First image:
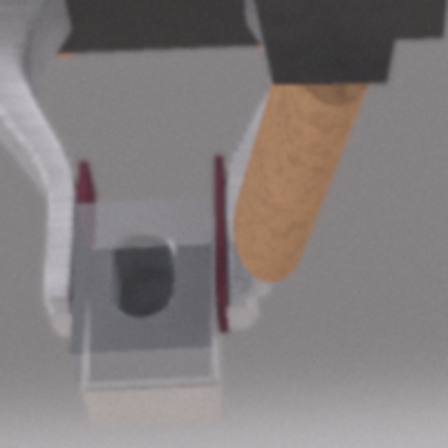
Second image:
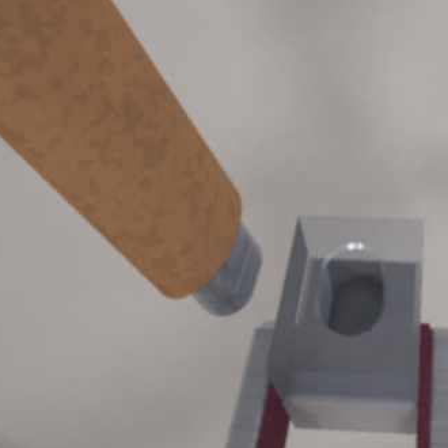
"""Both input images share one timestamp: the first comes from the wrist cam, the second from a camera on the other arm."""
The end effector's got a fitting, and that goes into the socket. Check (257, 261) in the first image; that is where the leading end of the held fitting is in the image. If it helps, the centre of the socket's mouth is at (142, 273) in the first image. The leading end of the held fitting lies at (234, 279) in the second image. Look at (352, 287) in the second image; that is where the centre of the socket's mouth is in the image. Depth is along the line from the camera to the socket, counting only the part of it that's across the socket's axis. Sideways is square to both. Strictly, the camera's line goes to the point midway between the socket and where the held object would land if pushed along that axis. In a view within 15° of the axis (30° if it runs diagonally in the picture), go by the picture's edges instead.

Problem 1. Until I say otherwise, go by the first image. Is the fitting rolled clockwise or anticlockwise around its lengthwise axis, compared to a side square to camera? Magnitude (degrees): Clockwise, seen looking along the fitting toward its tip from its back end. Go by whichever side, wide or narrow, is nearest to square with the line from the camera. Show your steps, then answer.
Across its tip, its midline runs from (233, 259) to (281, 263)
Square to the camera, that would run from (234, 253) to (280, 269)
So it's rolled about 16° anticlockwise
Answer: 16° anticlockwise
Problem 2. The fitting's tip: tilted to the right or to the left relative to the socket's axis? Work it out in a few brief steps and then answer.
Tip at (257, 261)
30 mm back along its center line: (300, 135)
If it were straight, that would be at (247, 129)
The difference has a component of 51.4 px to the right
At about 8.86 px/mm, that's 51.4 / 8.86 = 5.8 mm
Its back end leans asin(5.8 / 30) = 11° that way, so its tip points to the left
Answer: Left
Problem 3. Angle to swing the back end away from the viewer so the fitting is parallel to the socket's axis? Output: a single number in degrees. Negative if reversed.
3
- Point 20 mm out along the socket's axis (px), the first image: (125, 190)
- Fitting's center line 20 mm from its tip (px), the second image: (152, 177)
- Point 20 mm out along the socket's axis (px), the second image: (337, 190)
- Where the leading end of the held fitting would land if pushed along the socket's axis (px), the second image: (237, 284)
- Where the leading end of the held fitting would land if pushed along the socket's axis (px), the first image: (257, 266)
